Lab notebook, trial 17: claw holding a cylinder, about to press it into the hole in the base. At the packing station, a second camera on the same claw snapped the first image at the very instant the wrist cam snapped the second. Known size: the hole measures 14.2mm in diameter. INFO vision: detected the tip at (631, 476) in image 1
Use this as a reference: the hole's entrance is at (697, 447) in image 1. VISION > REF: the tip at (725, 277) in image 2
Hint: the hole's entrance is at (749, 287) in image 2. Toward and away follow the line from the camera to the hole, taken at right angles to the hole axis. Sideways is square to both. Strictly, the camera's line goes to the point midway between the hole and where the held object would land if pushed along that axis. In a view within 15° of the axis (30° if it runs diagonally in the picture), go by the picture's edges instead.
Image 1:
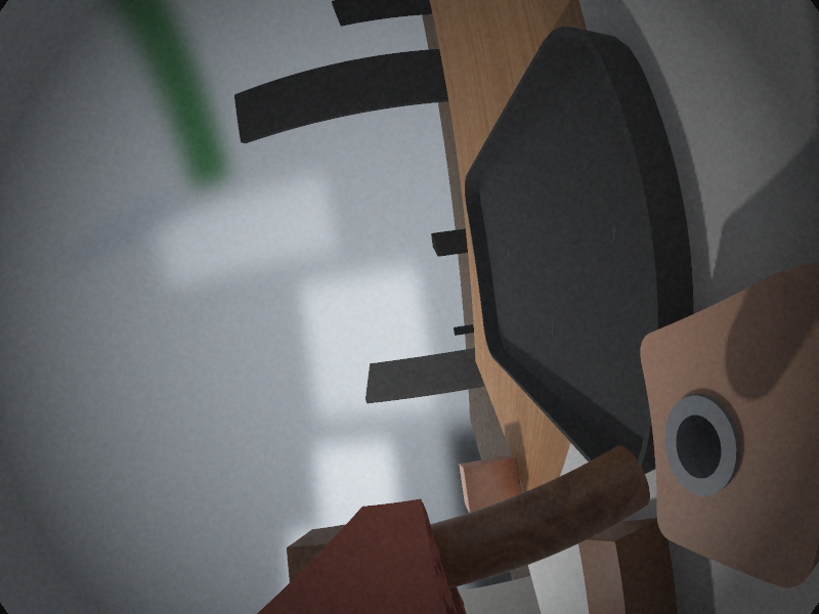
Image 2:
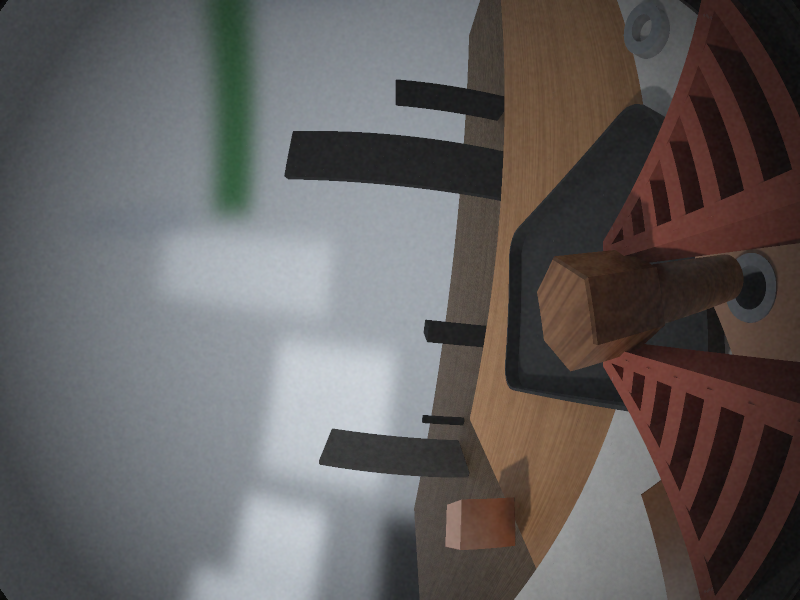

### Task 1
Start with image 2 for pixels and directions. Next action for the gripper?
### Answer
Tilt the cylinder's back end 13° up in the image and 5° farther from the camera, pivoting on its tip. Move the cylinder 1 mm closer to the camera. Then guide it straight in.
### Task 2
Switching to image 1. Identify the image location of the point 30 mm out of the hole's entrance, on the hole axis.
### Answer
(578, 501)
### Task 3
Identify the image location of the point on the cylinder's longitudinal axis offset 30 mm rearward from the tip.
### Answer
(479, 545)
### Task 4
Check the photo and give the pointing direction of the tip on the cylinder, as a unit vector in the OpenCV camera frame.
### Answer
[0.92, -0.38, -0.08]
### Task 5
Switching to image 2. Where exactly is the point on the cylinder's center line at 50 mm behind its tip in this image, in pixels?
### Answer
(618, 302)
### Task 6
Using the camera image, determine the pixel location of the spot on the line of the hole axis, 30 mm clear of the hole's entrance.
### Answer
(710, 272)
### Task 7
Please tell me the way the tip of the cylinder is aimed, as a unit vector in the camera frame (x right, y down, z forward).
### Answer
[0.99, -0.14, 0.03]
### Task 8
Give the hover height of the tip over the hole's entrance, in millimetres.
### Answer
18 mm
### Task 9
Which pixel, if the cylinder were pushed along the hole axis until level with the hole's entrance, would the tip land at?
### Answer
(747, 286)
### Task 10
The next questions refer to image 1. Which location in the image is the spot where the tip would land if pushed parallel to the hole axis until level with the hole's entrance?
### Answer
(695, 443)
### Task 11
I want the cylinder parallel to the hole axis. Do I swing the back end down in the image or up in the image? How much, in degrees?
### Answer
up, 8°
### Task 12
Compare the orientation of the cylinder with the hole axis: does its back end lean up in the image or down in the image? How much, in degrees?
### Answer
down, 8°
